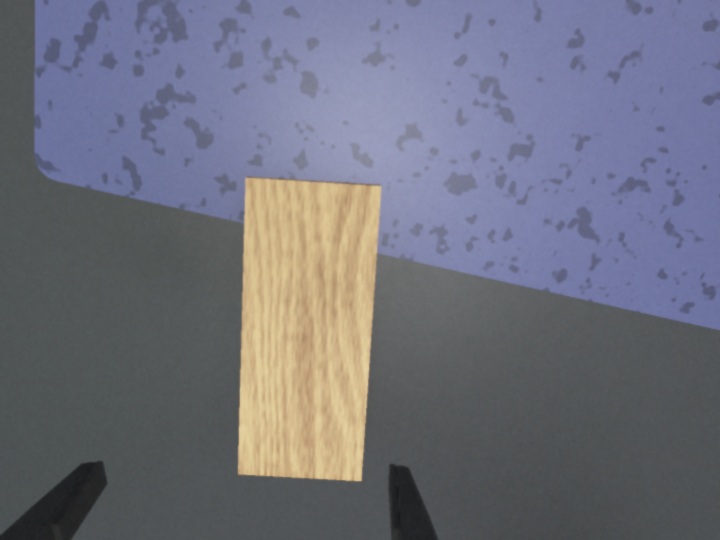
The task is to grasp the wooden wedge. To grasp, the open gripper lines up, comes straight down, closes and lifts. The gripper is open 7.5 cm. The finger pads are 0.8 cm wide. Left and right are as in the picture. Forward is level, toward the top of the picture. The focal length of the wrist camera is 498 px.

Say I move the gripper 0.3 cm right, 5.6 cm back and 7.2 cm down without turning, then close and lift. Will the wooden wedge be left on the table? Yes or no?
Yes
